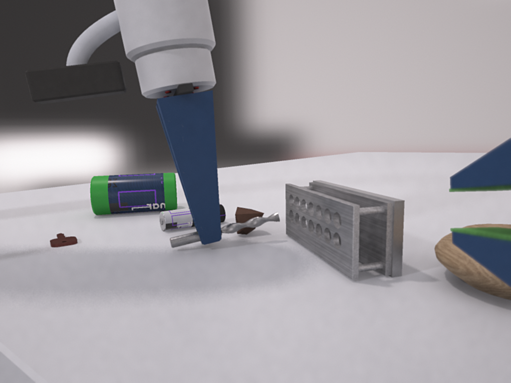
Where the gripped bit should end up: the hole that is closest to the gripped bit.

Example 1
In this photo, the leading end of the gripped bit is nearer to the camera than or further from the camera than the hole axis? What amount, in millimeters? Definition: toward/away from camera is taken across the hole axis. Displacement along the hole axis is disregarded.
Unclear from this view: probably between 8.0 mm nearer and 3.0 mm further. A closer look or another angle would help.

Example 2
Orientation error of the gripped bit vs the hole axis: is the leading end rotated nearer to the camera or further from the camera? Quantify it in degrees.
2° nearer

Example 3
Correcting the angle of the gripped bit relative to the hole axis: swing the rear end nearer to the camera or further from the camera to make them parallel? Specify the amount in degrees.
2° nearer

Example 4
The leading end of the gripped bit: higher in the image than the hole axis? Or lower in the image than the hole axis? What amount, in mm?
0.3 mm higher

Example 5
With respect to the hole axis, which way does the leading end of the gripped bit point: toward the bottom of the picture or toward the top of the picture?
up
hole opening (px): (291,216)
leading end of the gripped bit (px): (278,216)
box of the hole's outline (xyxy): [289, 209, 293, 222]
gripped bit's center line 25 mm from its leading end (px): (253,223)
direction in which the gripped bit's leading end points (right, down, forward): [0.95, -0.21, 0.24]
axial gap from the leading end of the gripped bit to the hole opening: 12.2 mm
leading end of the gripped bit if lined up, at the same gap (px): (279,217)
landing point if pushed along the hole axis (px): (290,215)
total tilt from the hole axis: 9°
